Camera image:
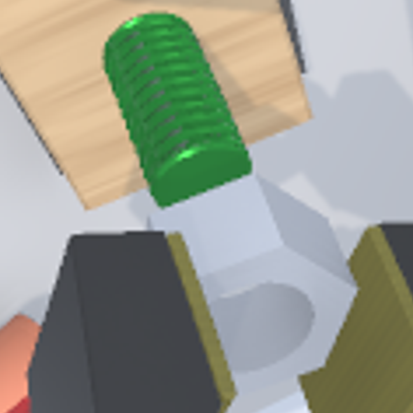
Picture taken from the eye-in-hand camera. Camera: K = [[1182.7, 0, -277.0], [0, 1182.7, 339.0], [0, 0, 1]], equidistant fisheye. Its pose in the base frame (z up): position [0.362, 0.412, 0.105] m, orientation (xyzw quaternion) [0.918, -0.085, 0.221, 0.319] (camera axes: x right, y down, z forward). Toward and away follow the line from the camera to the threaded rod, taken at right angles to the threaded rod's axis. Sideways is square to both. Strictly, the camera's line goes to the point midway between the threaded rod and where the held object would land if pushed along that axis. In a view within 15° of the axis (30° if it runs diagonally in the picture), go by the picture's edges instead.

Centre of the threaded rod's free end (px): [203, 183]
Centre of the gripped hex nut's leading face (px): [226, 254]
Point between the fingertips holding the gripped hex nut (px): [241, 299]
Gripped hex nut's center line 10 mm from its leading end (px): [251, 327]
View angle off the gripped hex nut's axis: 47.5°
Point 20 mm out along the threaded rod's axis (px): [261, 339]
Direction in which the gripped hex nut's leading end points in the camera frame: [0.04, -0.74, 0.67]
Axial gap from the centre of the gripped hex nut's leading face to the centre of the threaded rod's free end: 9.9 mm
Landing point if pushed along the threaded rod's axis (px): [199, 181]
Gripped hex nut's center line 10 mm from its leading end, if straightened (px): [256, 336]

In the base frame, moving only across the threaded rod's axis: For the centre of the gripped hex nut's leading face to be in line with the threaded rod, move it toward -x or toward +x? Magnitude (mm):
+x, 0.7 mm

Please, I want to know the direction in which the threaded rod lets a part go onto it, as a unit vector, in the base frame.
[0.39, 0.30, -0.87]

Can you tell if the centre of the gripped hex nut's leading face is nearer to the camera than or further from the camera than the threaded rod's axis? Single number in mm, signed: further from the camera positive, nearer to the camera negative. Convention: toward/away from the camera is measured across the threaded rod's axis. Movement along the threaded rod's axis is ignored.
-0.7

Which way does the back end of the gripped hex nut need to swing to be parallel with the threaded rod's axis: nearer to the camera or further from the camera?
Further

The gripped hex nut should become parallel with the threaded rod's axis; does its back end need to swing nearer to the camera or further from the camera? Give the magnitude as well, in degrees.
Further, 9.4°

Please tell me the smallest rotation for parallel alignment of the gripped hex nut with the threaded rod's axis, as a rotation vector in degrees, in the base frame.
[6, 5, 5]

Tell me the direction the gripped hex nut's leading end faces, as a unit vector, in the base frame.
[0.49, 0.17, -0.85]
